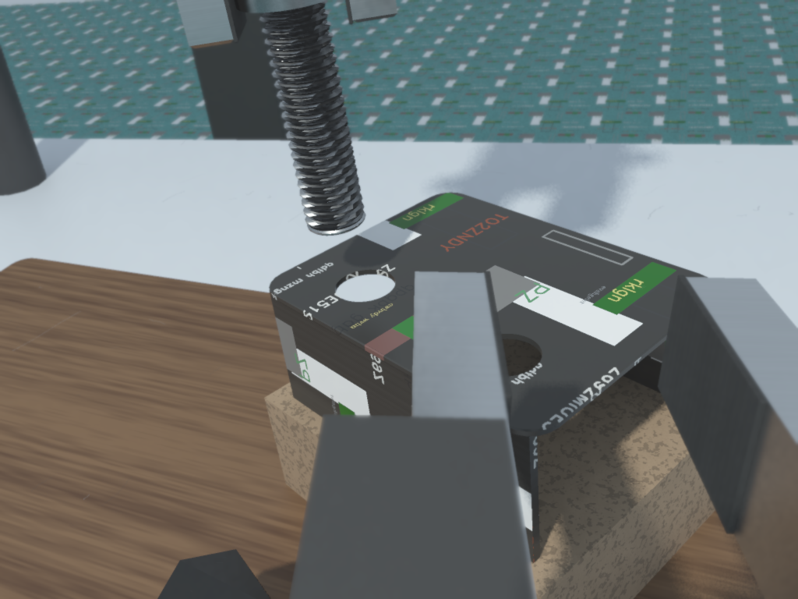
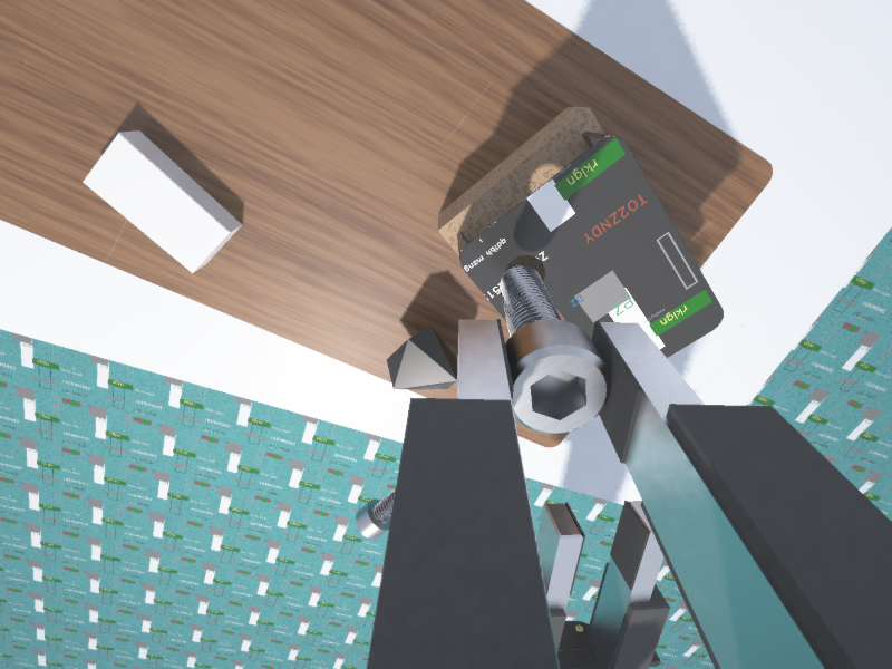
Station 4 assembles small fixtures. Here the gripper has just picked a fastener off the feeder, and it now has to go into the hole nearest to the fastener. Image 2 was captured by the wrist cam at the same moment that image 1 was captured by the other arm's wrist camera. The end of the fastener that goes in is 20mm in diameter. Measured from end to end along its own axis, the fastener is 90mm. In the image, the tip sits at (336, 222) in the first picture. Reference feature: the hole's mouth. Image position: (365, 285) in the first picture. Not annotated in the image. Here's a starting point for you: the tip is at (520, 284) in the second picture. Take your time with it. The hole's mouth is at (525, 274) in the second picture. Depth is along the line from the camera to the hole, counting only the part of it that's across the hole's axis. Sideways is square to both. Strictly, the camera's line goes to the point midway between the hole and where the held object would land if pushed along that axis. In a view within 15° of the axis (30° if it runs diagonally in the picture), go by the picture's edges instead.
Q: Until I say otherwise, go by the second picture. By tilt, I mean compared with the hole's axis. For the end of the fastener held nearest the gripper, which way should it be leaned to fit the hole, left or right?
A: right
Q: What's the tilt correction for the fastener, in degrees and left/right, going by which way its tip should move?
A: 2° left
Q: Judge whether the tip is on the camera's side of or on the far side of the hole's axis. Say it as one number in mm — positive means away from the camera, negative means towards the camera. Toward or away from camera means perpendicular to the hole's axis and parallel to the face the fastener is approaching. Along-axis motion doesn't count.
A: -5.8
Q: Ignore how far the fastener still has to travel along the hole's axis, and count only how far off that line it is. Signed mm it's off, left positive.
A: 4.1 mm
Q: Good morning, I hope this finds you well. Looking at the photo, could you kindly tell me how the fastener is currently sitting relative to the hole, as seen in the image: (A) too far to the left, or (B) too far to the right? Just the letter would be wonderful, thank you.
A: A
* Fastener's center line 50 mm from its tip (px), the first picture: (305, 71)
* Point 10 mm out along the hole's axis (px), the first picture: (361, 259)
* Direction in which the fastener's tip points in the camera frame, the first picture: [0.14, 0.84, 0.53]
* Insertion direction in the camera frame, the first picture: [0.11, 0.84, 0.53]
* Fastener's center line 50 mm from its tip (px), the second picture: (537, 333)
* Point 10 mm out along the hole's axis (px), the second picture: (528, 281)
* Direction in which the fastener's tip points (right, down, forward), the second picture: [0.02, -0.45, 0.89]
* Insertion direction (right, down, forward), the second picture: [-0.01, -0.45, 0.89]
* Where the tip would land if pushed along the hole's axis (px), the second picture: (513, 268)
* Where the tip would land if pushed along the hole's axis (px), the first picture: (346, 282)
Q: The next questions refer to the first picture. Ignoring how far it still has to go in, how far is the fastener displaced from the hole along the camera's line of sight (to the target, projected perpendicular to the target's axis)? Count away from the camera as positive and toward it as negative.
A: +3.7 mm
